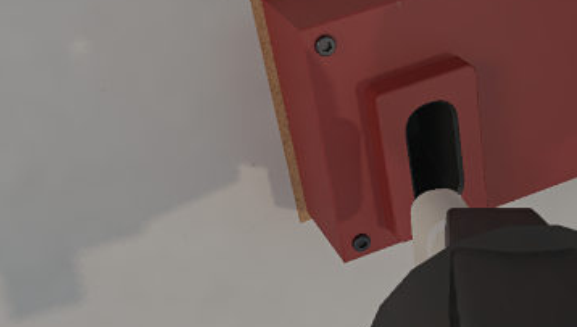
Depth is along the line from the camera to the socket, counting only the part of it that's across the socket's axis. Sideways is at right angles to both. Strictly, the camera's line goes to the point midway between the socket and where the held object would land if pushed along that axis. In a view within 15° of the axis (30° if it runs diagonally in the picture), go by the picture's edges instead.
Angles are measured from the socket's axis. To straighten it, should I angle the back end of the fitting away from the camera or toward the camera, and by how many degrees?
Away from the camera, 11 degrees

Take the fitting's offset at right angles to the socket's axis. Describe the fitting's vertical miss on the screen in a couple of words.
Too far down

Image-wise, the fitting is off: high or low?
Low

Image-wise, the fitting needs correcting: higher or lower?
Higher

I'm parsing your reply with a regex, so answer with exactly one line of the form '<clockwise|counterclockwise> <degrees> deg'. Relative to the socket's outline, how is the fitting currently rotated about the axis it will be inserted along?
clockwise 5 deg
